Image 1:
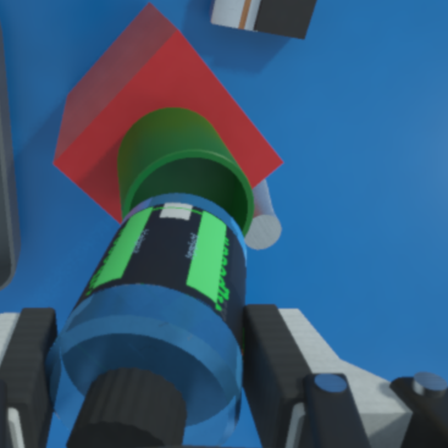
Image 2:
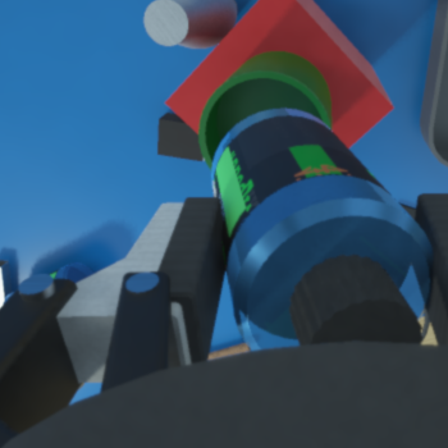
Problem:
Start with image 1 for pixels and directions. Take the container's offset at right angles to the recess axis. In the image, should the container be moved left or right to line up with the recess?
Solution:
Right
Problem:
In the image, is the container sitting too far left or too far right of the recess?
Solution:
Left
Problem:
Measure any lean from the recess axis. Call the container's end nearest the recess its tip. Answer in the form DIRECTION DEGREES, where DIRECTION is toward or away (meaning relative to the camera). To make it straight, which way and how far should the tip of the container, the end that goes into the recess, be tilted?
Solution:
toward 7
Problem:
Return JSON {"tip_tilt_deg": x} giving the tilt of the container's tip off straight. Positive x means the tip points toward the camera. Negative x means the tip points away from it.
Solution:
{"tip_tilt_deg": -7}
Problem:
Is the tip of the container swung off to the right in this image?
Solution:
Yes.
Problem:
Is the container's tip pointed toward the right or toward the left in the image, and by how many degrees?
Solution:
Toward the right, 14°
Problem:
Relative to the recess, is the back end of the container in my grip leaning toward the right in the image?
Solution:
No
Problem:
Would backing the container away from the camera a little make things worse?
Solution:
No
